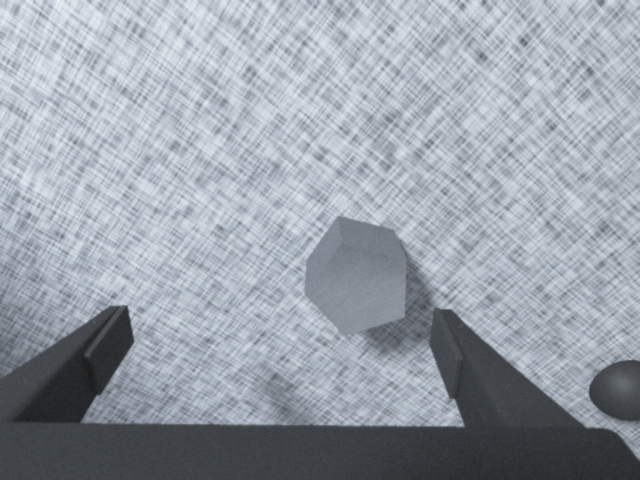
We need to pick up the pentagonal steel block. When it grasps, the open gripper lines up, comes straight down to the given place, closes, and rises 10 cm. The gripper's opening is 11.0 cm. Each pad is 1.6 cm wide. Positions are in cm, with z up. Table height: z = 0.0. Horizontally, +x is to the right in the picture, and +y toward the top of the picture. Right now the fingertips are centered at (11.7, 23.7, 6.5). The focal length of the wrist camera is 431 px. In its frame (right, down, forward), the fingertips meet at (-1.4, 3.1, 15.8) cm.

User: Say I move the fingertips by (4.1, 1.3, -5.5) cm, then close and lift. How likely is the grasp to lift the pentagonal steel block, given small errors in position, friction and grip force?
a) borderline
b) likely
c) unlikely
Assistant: a
